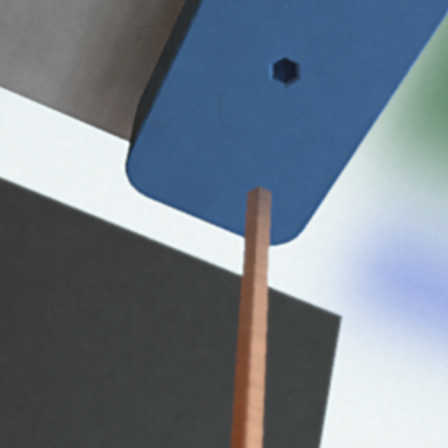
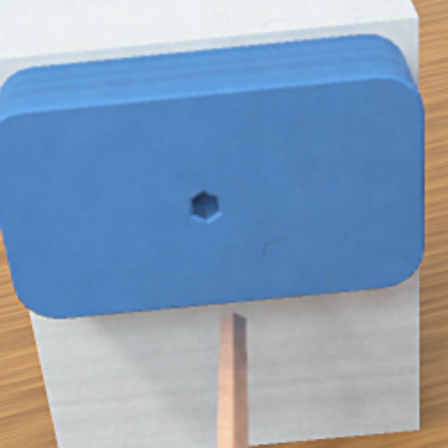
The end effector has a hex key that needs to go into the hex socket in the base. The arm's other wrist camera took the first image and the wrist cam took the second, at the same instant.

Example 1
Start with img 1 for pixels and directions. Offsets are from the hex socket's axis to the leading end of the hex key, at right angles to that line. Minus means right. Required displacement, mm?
-2.1 mm
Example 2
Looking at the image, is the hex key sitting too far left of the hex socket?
Yes
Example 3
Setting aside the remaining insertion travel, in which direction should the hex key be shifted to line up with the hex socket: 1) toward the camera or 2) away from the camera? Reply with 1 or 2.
1
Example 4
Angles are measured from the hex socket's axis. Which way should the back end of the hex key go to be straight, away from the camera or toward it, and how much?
Away from the camera, 2 degrees.
